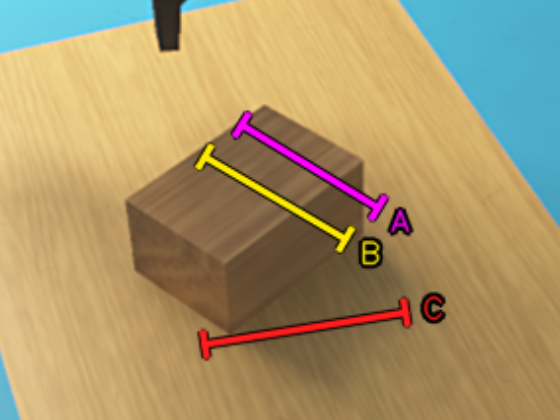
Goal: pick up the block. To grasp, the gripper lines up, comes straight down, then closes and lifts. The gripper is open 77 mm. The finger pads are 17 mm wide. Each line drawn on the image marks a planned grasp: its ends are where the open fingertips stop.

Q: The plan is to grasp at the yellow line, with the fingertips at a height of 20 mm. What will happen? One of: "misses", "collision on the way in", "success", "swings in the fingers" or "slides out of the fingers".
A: success
